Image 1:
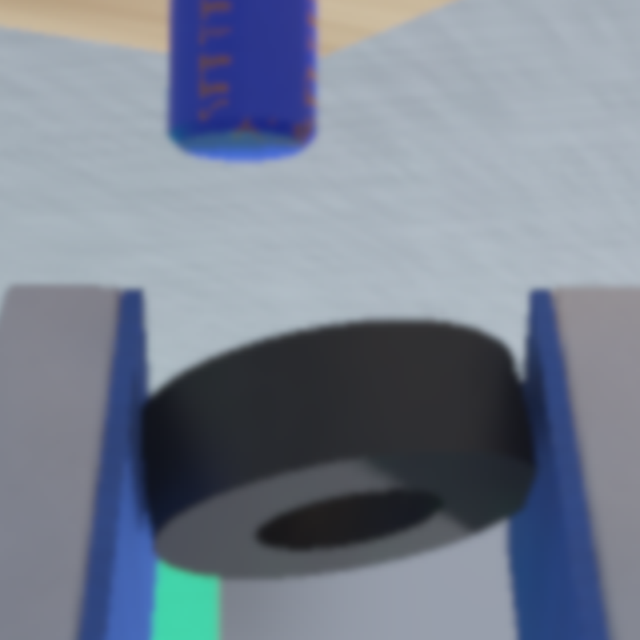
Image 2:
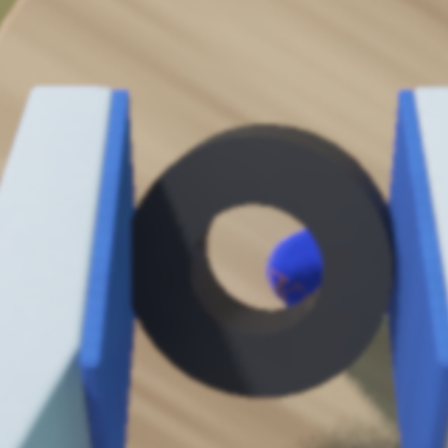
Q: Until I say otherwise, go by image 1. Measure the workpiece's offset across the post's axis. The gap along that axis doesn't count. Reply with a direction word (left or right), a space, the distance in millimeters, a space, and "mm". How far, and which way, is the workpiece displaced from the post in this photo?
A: right 4.4 mm

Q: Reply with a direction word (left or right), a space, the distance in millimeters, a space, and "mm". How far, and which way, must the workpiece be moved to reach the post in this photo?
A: left 4.4 mm

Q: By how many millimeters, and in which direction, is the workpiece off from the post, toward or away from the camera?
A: 1.9 mm away from the camera

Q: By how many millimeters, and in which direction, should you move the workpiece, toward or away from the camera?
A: 1.9 mm toward the camera

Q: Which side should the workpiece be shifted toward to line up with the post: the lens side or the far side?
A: the lens side

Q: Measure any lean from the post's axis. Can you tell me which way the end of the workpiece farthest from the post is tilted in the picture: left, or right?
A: Right

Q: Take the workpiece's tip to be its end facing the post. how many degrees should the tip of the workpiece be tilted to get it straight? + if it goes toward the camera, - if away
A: +14°
